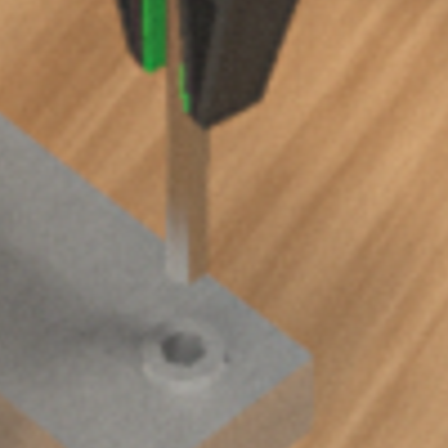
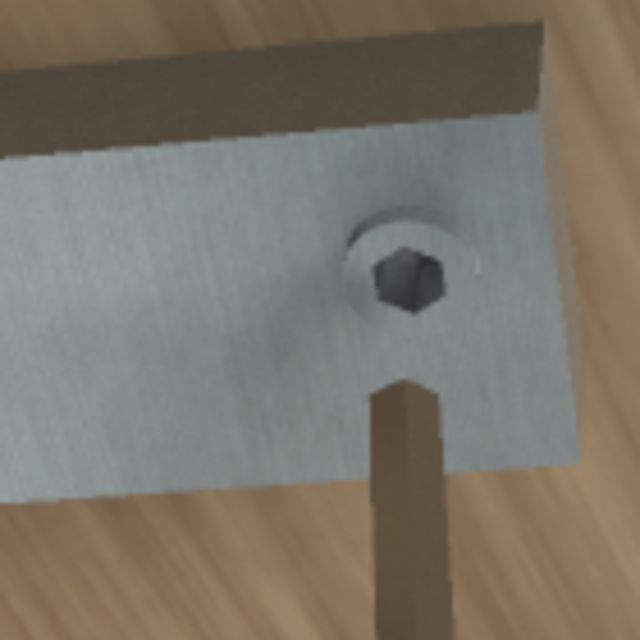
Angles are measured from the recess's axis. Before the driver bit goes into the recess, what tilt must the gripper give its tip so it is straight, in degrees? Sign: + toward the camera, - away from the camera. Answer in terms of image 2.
-2.6°
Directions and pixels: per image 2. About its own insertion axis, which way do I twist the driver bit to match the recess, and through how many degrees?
Counterclockwise, through 9.0 degrees.
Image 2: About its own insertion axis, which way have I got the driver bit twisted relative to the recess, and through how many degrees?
Clockwise, through 9.0 degrees.
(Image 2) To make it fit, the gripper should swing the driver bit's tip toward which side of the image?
Right
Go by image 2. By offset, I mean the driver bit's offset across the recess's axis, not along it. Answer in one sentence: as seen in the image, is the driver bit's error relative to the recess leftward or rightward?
Its error is rightward.
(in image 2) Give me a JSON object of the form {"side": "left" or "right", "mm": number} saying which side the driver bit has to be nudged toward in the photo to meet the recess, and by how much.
{"side": "left", "mm": 1.1}
